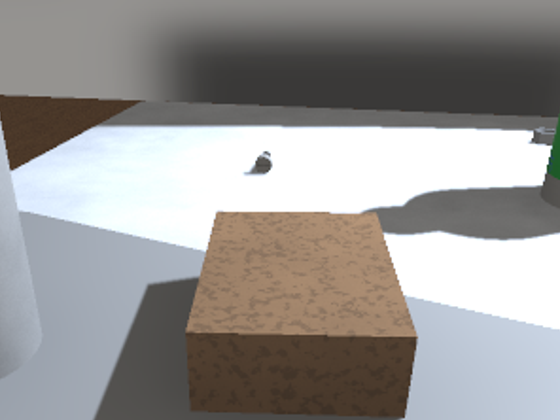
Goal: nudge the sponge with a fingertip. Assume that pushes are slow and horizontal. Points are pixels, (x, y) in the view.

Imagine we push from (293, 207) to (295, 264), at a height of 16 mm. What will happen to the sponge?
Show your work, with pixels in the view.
In the view, it goes mostly down.
The center of mass is at (296, 298).
The push's line passes through the center of mass.
Pushing down, through the center of mass, slides it with almost no turn.
Answer: It slides along with almost no turn.
